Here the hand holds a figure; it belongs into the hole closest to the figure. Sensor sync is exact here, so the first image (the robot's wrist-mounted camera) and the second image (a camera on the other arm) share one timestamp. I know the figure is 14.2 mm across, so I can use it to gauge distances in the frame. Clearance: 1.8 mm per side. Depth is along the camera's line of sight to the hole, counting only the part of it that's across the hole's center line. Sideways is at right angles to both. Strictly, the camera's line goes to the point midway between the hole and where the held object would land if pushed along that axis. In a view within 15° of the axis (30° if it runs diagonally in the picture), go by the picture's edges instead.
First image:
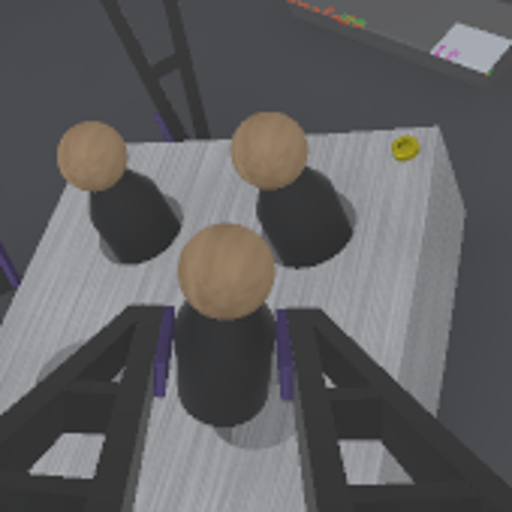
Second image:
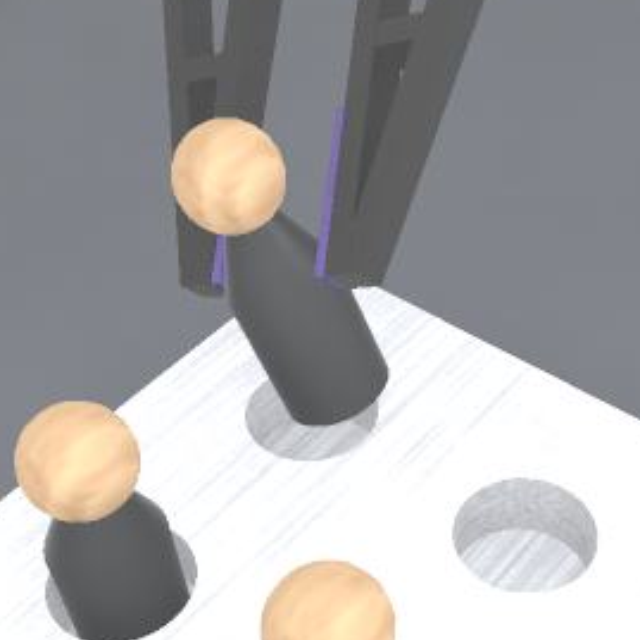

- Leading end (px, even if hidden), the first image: (223, 389)
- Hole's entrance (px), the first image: (261, 399)
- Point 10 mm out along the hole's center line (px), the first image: (240, 370)
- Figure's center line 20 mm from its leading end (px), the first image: (225, 320)
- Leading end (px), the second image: (339, 392)
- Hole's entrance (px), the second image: (312, 411)
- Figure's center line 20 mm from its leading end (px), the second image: (273, 264)
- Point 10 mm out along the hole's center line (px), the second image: (305, 356)
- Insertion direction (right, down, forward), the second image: [0.01, 0.64, 0.77]
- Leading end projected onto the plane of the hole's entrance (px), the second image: (342, 420)
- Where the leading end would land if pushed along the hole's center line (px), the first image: (234, 404)
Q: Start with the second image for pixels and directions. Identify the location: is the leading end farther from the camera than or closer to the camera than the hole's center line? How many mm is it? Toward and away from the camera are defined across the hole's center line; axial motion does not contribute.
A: 2 mm closer
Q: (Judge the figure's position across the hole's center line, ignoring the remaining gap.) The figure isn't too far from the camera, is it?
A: No, it isn't.
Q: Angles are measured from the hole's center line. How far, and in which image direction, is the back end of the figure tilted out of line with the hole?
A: 18° to the left
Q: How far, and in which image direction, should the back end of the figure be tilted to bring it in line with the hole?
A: 18° to the right
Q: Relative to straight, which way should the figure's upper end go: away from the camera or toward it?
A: Its upper end should go toward the camera.
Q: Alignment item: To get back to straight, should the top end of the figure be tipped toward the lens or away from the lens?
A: The top end should be tipped 12° toward the lens.
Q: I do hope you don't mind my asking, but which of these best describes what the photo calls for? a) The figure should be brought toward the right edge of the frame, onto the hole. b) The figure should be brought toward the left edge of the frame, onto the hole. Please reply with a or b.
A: b
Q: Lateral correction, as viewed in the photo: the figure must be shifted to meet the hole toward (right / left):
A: Left
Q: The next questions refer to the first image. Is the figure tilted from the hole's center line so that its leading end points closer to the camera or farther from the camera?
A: Farther
